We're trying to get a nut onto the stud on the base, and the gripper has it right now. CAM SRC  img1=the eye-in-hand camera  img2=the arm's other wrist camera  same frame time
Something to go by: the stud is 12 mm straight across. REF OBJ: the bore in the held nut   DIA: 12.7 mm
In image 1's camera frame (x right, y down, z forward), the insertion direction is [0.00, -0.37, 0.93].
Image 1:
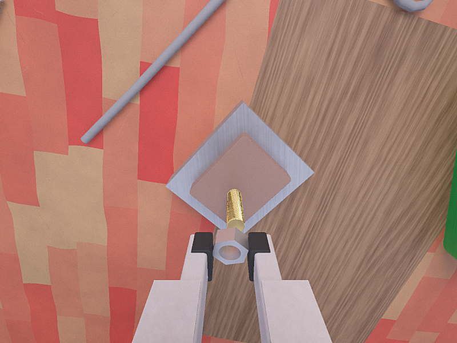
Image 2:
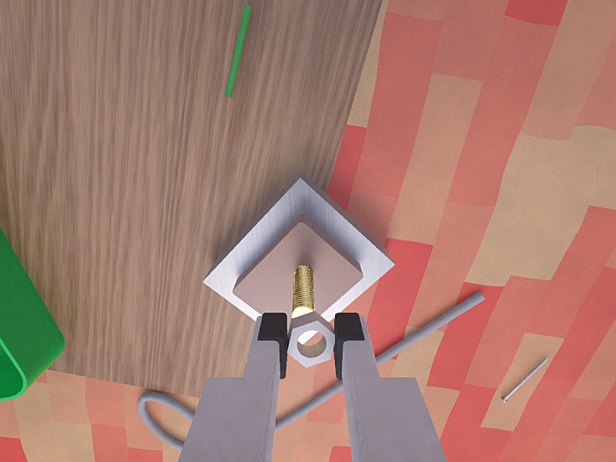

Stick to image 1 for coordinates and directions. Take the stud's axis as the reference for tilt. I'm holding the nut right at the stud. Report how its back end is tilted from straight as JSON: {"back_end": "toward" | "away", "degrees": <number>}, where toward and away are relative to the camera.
{"back_end": "away", "degrees": 11}
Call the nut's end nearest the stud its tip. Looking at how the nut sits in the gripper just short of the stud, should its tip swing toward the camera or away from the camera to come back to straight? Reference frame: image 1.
Its tip should swing 11° away from the camera.
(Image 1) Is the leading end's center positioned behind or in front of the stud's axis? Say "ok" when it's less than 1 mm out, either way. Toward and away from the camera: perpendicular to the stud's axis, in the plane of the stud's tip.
ok
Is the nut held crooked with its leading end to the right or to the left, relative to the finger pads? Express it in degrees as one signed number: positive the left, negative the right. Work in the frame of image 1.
-6
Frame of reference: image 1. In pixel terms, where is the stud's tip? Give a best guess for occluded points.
(235, 226)
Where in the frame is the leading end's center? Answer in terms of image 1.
(231, 239)
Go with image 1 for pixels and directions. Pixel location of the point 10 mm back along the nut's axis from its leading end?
(229, 252)
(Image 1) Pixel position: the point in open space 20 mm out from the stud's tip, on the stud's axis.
(236, 246)
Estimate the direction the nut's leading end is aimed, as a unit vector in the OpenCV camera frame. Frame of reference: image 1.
[0.10, -0.54, 0.84]
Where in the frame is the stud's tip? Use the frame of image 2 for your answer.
(303, 316)
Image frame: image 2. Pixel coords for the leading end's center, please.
(309, 332)
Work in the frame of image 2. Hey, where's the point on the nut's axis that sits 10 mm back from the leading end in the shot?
(311, 344)
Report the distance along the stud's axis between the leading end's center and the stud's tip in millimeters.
13.1 mm
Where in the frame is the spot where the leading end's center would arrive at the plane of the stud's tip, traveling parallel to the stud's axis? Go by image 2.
(309, 315)
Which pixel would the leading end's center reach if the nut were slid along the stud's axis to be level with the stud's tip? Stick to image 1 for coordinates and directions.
(231, 226)
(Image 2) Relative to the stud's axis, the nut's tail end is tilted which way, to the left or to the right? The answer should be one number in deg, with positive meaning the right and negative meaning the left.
5
